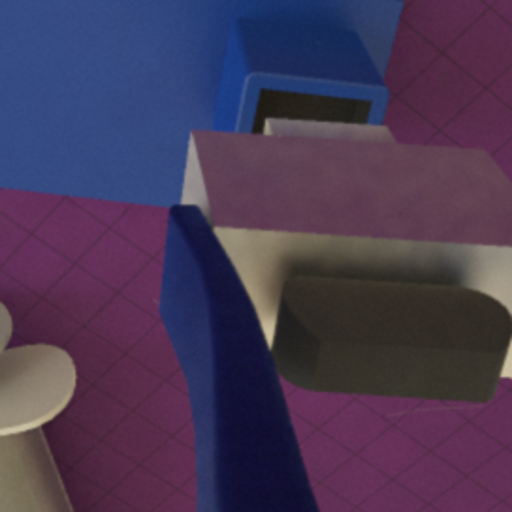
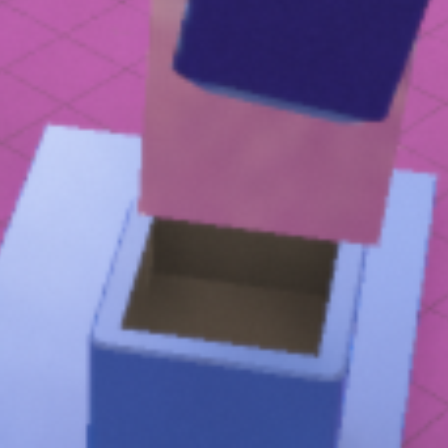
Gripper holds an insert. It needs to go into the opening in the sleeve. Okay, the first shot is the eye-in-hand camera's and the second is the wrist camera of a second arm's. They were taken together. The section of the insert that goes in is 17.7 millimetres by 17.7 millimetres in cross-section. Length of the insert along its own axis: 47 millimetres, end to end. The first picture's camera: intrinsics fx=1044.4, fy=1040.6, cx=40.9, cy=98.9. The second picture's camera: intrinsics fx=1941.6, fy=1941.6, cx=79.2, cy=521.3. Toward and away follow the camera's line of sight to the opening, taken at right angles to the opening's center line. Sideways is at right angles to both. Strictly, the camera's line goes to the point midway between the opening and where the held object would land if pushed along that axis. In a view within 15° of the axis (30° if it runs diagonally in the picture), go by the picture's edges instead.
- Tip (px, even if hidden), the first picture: (315, 172)
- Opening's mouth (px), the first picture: (305, 143)
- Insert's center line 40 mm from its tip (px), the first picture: (387, 335)
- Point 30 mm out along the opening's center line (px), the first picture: (339, 244)
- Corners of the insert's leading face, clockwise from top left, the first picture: (267, 118), (381, 126), (360, 223), (251, 216)
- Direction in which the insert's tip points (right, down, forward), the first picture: [0.03, -0.41, 0.91]
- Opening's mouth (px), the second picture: (233, 280)
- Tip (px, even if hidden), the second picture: (275, 147)
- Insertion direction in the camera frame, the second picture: [-0.01, 0.69, 0.72]
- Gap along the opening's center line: 1.43 cm
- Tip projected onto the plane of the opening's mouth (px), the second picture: (262, 275)
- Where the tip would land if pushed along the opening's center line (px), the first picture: (300, 129)

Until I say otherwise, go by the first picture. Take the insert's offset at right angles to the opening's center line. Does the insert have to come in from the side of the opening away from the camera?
No

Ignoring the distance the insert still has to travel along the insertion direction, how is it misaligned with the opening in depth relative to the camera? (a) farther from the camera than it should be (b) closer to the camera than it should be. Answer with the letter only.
b

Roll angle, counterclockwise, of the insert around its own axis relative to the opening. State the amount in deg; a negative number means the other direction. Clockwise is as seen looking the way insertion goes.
2

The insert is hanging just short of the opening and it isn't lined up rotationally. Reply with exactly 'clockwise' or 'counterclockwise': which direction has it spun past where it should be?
counterclockwise

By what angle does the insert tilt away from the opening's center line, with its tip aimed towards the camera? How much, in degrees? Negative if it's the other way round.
0

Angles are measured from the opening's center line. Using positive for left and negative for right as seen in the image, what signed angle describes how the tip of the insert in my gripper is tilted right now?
3°

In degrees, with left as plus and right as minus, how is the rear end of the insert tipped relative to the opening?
-3°
